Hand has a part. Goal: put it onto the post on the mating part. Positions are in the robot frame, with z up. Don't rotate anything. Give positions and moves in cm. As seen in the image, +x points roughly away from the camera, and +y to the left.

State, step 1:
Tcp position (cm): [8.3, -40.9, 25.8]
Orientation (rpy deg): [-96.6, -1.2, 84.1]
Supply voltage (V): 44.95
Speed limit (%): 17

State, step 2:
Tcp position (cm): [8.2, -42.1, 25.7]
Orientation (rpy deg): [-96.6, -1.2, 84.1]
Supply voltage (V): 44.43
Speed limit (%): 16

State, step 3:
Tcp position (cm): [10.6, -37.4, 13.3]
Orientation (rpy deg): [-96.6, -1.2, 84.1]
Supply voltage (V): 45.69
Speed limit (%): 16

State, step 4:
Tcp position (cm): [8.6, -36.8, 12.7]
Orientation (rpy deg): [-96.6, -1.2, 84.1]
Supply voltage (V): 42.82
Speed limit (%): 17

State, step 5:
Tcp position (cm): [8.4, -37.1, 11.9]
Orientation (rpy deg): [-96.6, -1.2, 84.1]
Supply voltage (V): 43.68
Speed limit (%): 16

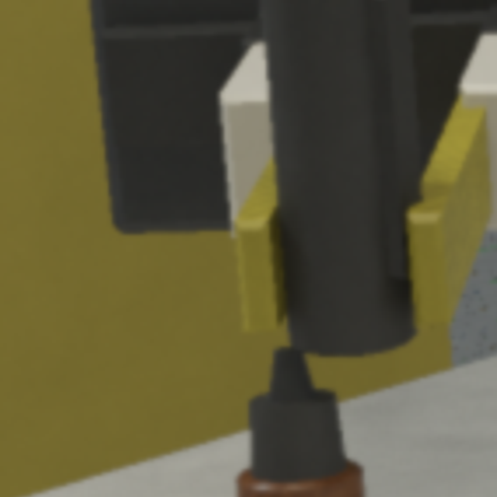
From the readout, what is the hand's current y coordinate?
-37.1 cm

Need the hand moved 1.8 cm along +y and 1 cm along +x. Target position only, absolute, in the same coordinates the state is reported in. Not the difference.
[9.4, -35.3, 11.9]

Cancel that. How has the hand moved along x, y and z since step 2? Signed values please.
[0.2, 5.0, -13.8]
